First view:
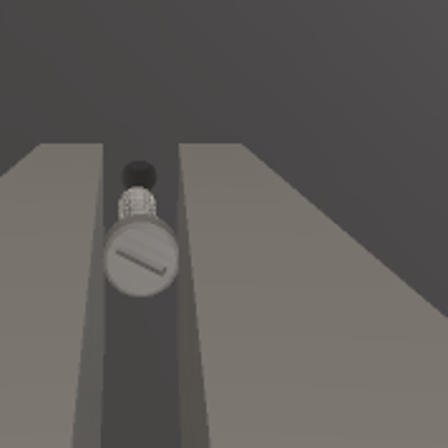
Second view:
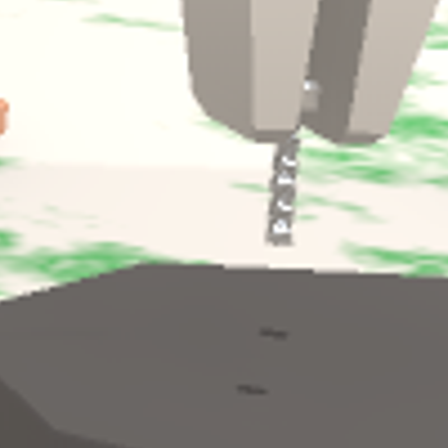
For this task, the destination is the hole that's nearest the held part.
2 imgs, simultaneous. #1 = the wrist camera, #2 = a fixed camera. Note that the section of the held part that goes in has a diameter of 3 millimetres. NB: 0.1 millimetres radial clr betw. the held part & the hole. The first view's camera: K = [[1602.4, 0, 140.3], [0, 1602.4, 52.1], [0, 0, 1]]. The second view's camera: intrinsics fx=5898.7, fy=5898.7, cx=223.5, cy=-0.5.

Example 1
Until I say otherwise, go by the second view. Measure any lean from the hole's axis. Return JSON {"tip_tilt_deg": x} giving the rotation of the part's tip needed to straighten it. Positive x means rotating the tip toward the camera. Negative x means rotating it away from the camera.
{"tip_tilt_deg": -7.3}
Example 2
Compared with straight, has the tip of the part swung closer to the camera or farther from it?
closer
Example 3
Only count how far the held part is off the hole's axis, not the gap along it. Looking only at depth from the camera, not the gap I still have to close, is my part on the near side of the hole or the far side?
It's on the far side.
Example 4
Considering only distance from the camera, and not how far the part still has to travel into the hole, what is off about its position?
It is too far from the camera
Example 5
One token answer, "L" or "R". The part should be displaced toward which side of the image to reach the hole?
R
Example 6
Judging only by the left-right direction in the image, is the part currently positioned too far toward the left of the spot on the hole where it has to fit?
Yes
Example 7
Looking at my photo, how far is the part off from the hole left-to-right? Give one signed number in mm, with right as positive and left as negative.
-0.6 mm
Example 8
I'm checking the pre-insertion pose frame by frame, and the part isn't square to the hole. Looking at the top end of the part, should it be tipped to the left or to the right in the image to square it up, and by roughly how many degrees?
To the right, about 2.1°
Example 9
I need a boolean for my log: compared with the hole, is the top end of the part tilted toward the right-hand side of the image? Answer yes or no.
no
